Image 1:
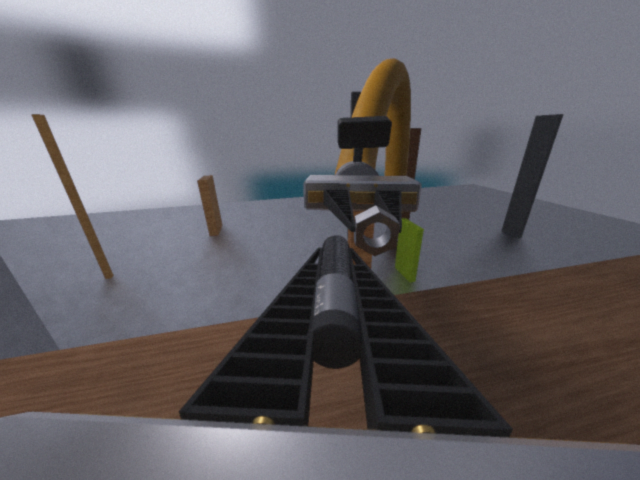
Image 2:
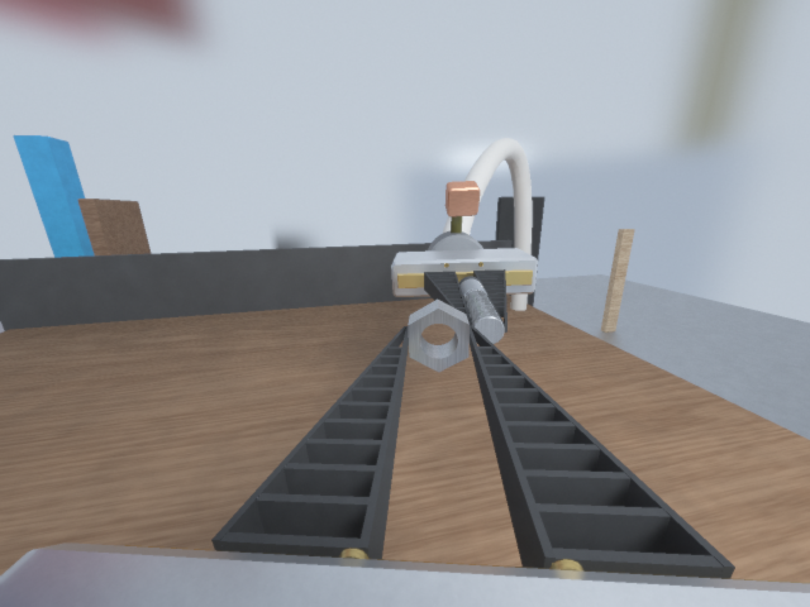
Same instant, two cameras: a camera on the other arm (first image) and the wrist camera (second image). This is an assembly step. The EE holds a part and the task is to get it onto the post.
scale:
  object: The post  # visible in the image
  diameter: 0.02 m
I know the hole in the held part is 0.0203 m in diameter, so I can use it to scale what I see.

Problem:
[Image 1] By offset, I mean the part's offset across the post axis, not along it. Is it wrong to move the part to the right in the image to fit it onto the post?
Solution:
Yes
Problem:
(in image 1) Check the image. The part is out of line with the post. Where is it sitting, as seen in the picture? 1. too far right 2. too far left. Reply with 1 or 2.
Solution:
1
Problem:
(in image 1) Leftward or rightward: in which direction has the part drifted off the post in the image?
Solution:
Rightward
